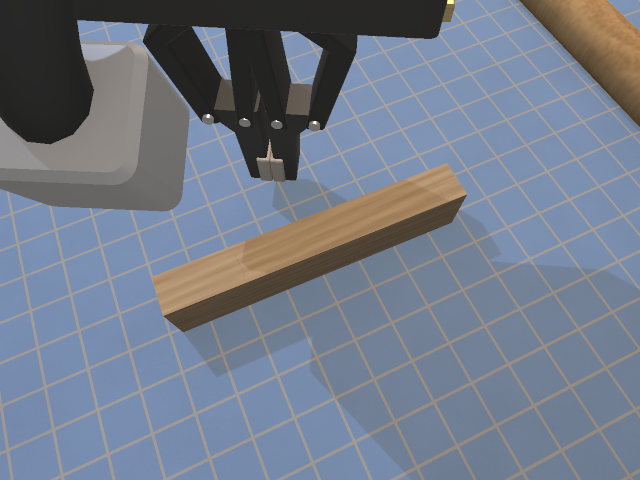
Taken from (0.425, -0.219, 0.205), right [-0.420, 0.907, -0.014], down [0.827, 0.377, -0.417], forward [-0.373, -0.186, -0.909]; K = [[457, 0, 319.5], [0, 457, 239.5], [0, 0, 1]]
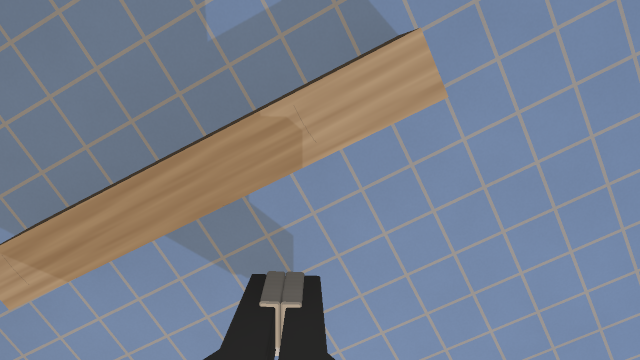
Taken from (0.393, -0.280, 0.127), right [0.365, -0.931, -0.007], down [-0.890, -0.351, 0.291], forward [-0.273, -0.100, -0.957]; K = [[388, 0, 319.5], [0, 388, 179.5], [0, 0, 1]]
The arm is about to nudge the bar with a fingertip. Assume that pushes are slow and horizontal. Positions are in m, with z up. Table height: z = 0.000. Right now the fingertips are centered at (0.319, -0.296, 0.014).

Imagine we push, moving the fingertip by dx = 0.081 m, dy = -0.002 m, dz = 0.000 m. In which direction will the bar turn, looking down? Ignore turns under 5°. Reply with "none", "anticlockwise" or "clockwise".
anticlockwise

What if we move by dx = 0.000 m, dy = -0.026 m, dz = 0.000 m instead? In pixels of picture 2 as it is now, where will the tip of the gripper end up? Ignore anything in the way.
(358, 321)
